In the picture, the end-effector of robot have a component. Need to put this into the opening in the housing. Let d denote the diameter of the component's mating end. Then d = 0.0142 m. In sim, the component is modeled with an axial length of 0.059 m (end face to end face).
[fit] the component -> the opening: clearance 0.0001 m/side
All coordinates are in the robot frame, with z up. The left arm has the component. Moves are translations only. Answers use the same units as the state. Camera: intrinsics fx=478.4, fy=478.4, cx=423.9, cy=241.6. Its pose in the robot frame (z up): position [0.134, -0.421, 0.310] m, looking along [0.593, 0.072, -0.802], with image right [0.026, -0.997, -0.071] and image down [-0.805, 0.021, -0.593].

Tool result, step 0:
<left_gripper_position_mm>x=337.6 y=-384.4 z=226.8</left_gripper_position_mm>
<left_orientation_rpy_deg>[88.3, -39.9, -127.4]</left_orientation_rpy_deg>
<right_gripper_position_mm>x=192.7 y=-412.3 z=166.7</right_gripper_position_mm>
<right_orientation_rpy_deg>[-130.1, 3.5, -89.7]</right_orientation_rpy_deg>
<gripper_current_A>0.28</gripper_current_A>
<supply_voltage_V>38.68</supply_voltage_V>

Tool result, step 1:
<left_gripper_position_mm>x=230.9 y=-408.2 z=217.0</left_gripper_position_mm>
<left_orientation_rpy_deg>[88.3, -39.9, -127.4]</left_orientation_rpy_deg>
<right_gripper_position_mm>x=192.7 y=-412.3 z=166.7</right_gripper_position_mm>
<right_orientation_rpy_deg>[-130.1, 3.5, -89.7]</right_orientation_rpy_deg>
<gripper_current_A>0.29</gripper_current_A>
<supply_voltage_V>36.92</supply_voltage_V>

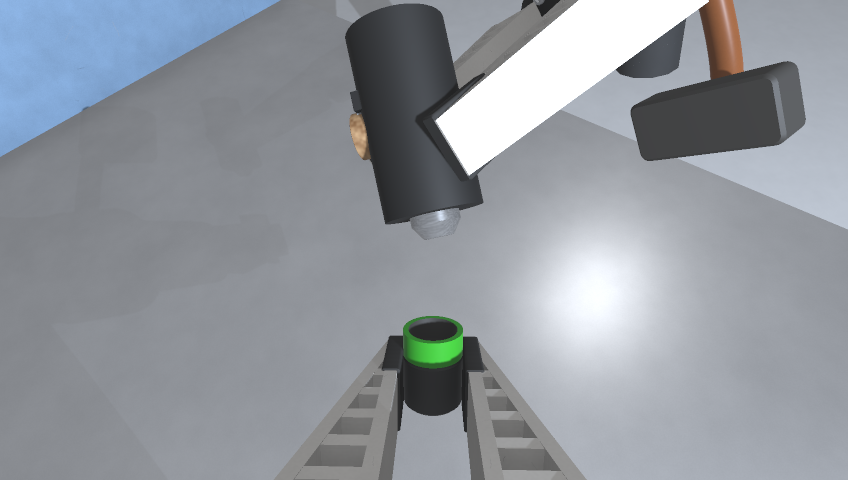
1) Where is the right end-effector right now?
x=192.7 y=-412.3 z=166.7

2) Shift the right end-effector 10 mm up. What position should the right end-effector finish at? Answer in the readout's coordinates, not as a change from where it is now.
x=192.7 y=-412.3 z=176.7

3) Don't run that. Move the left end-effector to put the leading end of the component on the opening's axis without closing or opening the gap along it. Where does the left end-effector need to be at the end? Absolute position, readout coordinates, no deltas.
x=228.8 y=-406.7 z=218.7

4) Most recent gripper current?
0.29 A
